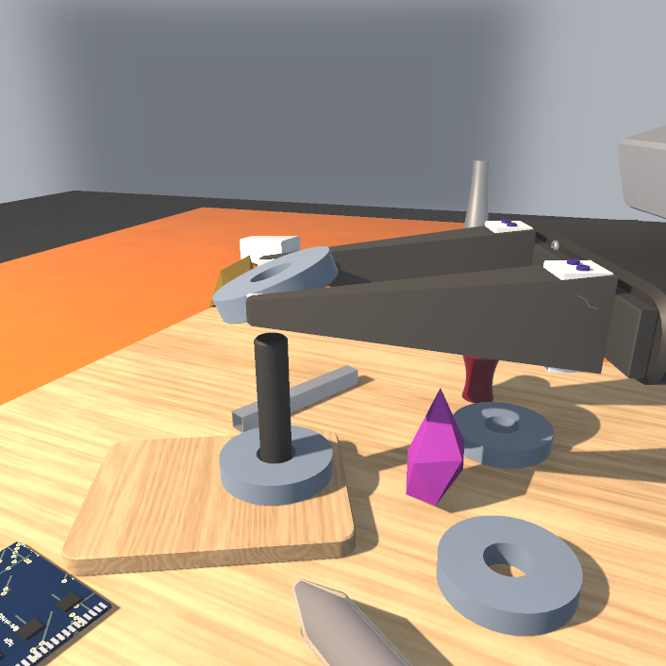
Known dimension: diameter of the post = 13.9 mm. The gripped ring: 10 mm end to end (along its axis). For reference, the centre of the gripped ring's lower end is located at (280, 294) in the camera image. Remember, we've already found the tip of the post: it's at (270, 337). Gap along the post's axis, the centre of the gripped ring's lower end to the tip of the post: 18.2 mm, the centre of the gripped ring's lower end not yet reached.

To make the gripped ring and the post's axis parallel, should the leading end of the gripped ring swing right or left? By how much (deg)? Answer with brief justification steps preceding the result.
Leading end at (280, 294)
10 mm back along its center line: (270, 272)
If it were straight, that would be at (279, 270)
The difference has a component of 9.1 px left
At about 2.55 px/mm, that's 9.1 / 2.55 = 3.6 mm
Its top leans asin(3.6 / 10) = 21° that way, so its leading end points right
=> left, 21°
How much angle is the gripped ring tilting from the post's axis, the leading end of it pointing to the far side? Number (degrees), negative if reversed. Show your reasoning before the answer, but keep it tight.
If it were straight, the gripped ring would be seen about 73° from end-on
It's seen about 77° from end-on
Its top leans 77 - 73 = 4° to the far side, so its leading end points to the near side
=> -4
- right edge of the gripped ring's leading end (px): (338, 270)
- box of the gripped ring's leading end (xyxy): [223, 268, 338, 324]
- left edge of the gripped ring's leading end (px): (223, 318)
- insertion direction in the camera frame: [0.01, 0.93, 0.36]
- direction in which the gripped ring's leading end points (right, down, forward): [0.37, 0.87, 0.32]
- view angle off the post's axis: 69°
